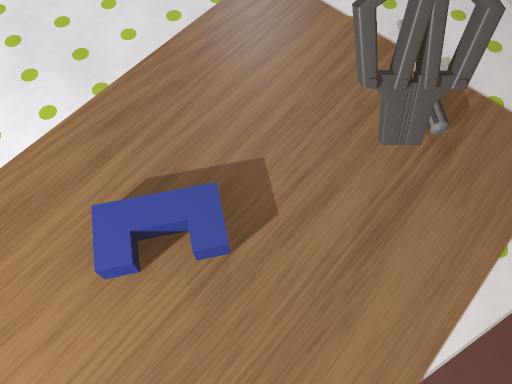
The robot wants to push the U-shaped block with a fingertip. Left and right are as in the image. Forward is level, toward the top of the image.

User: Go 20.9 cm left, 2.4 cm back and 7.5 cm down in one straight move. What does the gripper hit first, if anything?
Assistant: The U-shaped block
